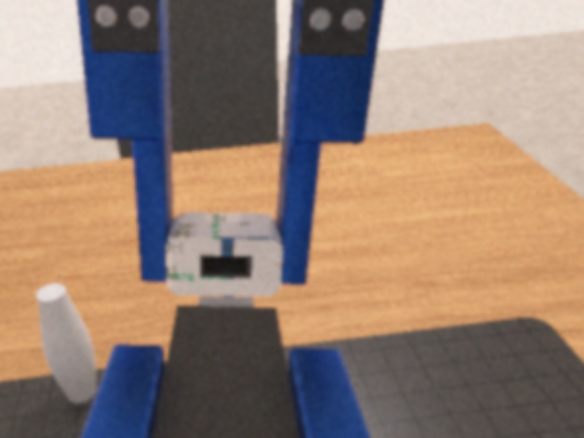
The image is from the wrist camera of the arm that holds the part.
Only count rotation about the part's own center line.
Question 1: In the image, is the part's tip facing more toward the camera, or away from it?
away
